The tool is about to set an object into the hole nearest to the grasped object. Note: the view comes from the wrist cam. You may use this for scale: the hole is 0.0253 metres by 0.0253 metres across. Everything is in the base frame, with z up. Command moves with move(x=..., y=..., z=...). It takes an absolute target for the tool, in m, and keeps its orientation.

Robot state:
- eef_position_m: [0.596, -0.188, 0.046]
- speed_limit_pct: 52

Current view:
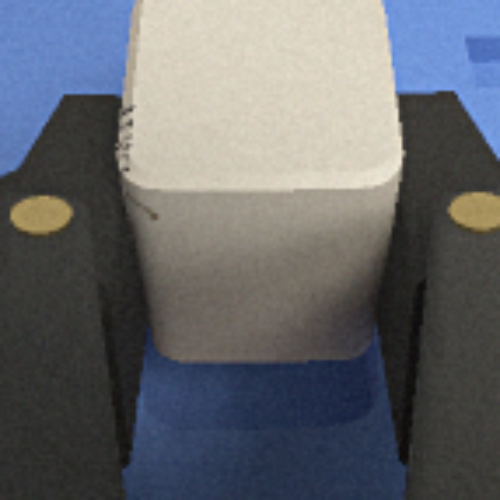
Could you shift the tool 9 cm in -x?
move(x=0.506, y=-0.188, z=0.046)
